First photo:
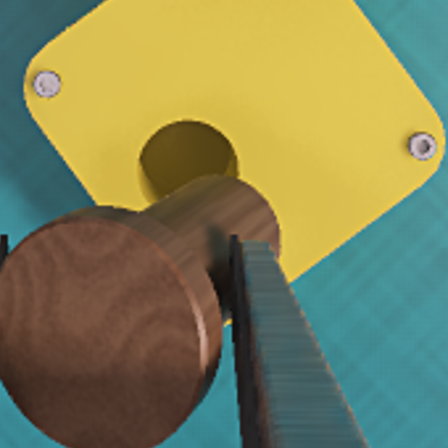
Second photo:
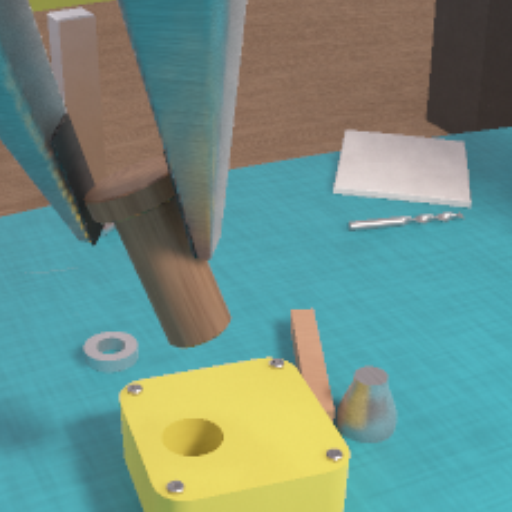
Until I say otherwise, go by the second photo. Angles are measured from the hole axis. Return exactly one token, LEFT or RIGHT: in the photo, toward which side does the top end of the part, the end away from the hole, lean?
LEFT
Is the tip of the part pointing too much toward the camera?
Yes
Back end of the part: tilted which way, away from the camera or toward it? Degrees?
Away from the camera, 6.8°
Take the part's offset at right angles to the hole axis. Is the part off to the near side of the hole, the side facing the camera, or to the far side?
near
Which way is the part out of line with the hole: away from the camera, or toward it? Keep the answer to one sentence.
It is out of line toward the camera.
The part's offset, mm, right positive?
3 mm
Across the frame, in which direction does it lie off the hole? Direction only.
right
